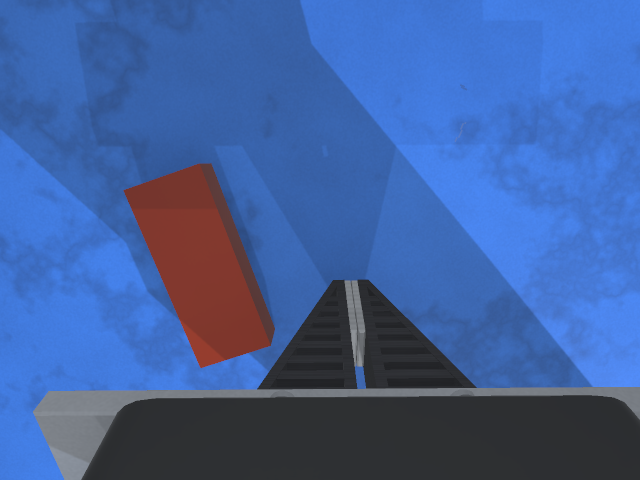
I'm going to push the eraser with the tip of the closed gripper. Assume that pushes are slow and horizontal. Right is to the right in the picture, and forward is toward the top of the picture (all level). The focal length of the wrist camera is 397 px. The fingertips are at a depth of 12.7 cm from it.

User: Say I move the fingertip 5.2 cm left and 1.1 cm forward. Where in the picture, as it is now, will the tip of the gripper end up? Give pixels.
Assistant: (186, 263)

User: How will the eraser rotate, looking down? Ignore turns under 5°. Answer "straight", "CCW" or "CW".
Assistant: CW
